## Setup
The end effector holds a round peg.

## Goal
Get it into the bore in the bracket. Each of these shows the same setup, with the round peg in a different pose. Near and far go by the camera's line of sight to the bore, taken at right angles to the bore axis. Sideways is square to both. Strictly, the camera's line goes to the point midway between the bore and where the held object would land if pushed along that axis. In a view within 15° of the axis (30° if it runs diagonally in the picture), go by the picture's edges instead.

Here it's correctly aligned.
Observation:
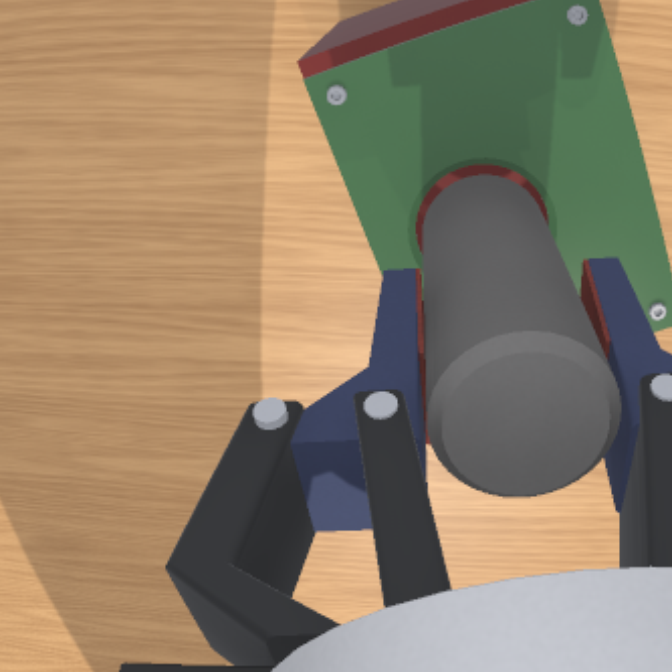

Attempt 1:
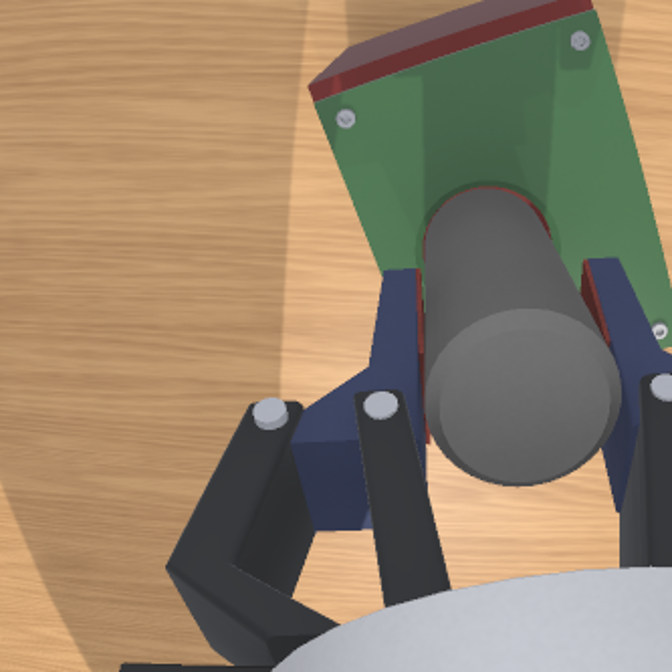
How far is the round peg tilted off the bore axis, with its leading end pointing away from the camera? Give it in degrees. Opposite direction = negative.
3

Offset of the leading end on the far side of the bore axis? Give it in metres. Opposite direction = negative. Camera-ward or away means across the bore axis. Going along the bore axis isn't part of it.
-0.0024

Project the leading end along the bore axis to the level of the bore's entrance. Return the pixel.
[484, 241]

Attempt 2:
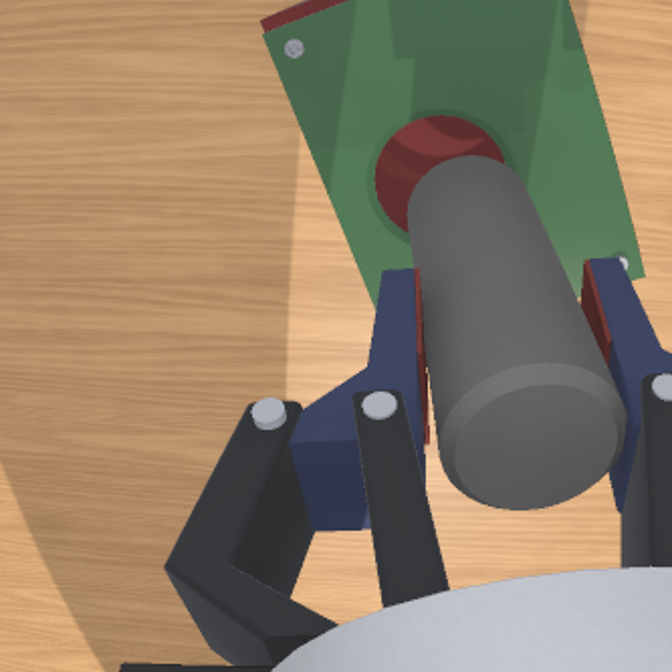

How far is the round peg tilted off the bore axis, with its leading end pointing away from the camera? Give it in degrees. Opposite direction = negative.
-7

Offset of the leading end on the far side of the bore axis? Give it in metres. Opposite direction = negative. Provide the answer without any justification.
0.0056

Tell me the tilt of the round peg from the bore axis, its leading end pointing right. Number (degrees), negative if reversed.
-3

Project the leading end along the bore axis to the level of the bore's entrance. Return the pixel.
[466, 202]

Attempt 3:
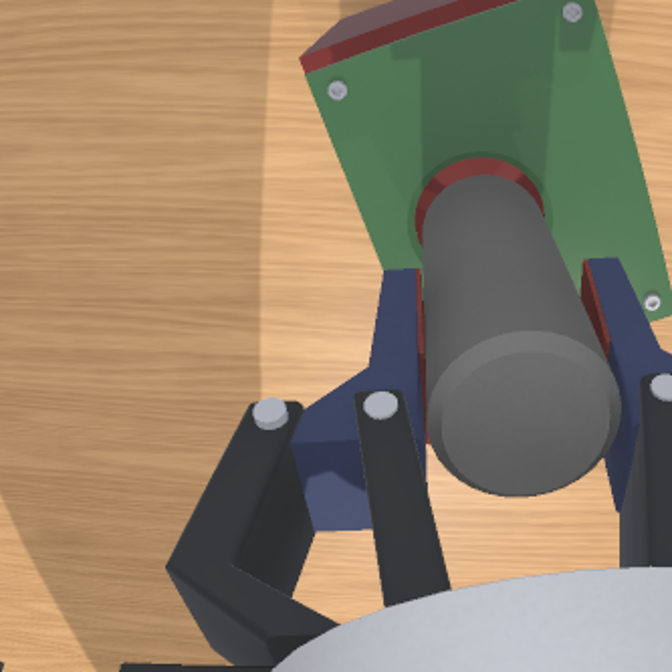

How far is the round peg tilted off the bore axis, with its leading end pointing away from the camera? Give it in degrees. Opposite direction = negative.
0

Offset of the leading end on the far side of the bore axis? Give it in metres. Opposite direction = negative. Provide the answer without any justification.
0.0004

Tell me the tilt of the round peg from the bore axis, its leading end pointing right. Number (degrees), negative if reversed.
0

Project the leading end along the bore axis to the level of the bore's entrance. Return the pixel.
[481, 224]

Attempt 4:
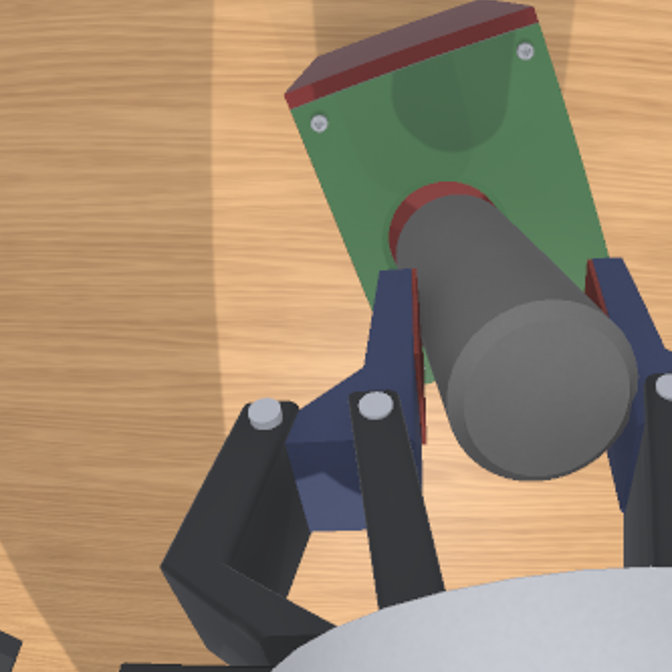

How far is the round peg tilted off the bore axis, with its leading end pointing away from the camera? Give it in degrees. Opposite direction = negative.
3

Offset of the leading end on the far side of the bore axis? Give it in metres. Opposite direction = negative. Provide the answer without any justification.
-0.0053

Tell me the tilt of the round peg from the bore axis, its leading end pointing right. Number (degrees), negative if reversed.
-5

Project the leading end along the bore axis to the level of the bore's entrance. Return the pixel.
[446, 218]

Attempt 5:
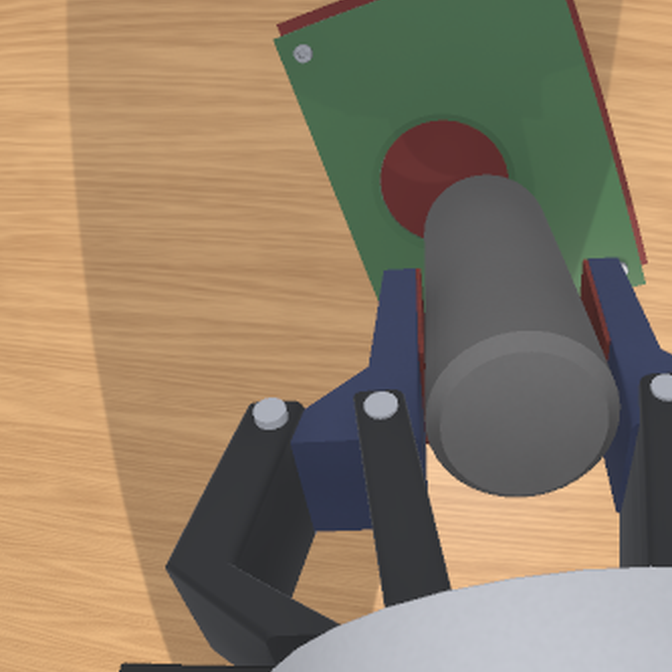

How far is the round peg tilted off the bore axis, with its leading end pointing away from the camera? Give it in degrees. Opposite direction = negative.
1

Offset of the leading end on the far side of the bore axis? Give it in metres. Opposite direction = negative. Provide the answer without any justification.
0.0066

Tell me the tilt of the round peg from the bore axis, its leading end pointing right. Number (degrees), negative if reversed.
-5

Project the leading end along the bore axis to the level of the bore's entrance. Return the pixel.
[485, 216]

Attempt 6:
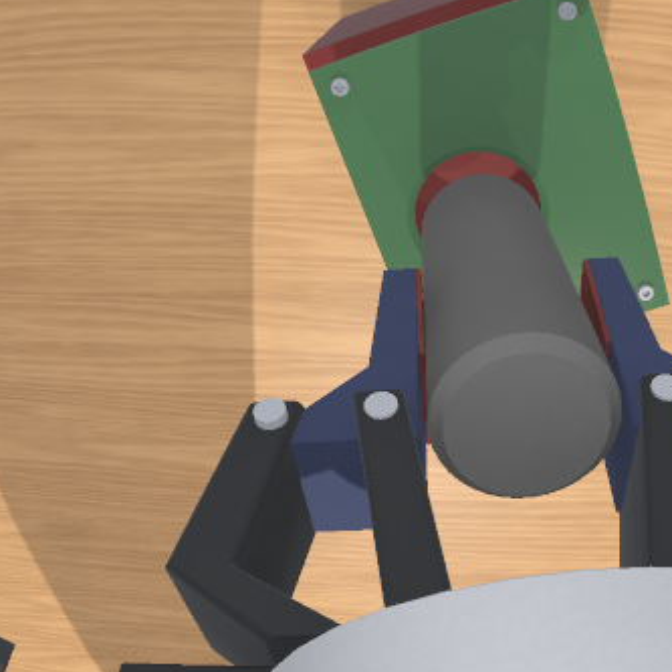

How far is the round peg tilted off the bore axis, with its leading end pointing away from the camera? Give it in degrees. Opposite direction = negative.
0

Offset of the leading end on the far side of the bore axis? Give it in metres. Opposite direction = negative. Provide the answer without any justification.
-0.0001

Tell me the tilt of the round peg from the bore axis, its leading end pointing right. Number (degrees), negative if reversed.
0

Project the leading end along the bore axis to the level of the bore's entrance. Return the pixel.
[478, 214]

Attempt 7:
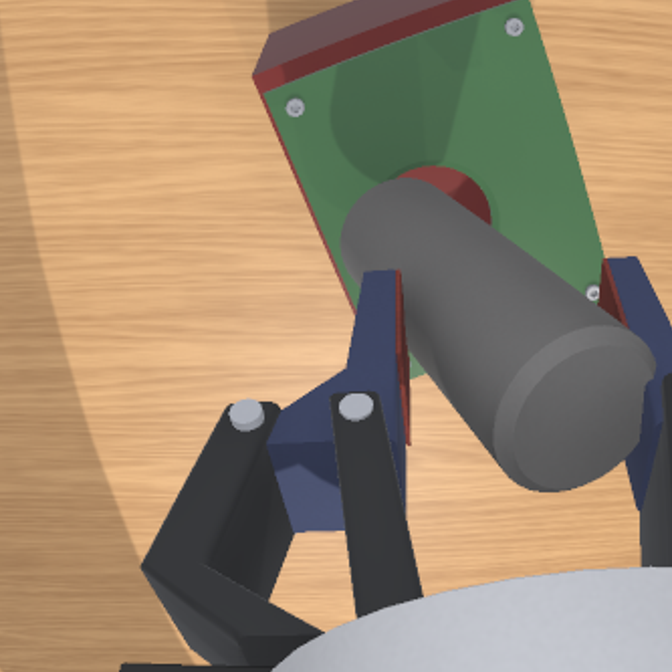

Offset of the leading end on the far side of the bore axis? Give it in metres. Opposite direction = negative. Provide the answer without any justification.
-0.0078

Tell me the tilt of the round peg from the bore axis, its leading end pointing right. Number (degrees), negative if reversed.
-12

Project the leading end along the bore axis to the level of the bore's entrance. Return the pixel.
[389, 210]
